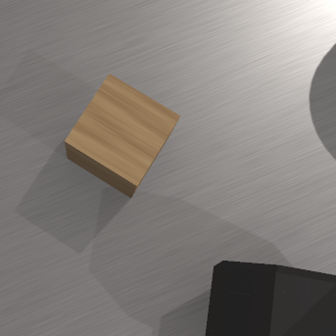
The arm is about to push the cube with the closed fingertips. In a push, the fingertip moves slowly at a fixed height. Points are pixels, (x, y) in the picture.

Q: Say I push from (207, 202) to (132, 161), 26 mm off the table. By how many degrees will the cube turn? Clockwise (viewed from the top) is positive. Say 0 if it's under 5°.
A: 16
